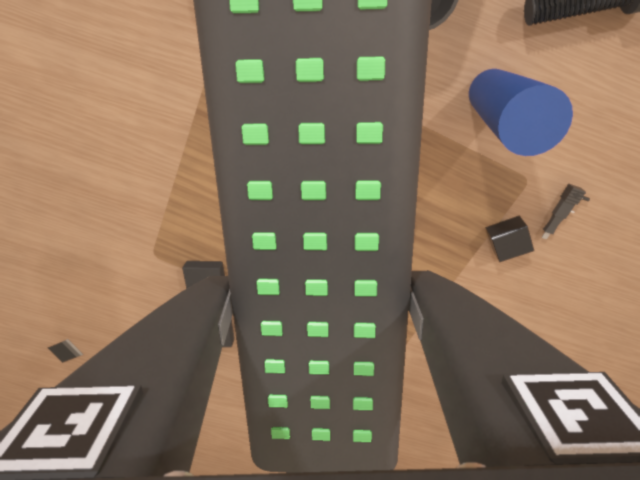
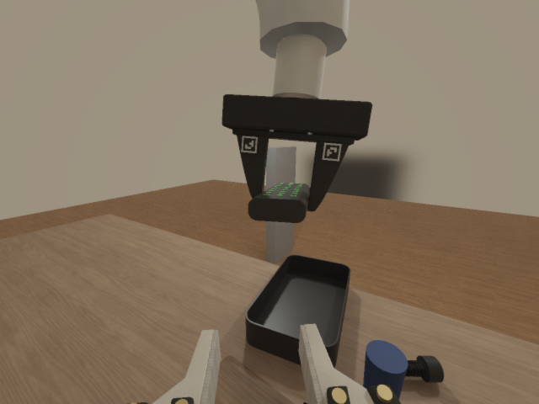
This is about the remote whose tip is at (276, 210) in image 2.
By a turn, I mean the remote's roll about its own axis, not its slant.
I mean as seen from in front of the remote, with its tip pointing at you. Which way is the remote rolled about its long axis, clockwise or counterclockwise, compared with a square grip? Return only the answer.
Counterclockwise
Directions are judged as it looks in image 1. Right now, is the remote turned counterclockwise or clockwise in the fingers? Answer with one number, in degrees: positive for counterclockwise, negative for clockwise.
-5
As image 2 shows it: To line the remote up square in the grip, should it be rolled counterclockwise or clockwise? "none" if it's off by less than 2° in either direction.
Clockwise
